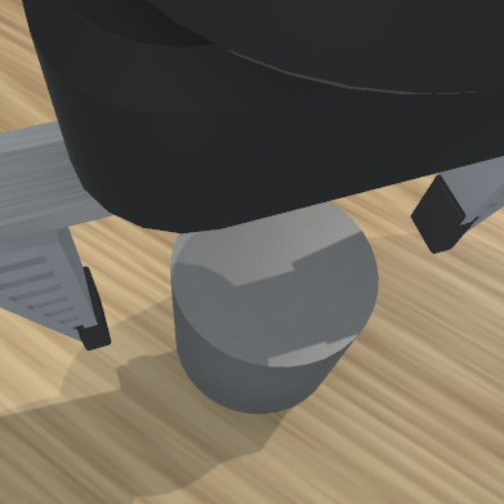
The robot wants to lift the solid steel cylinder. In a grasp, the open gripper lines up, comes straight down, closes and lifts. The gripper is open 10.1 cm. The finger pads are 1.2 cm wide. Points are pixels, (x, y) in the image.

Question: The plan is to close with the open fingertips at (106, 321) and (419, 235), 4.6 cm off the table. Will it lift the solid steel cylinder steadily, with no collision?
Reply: Yes
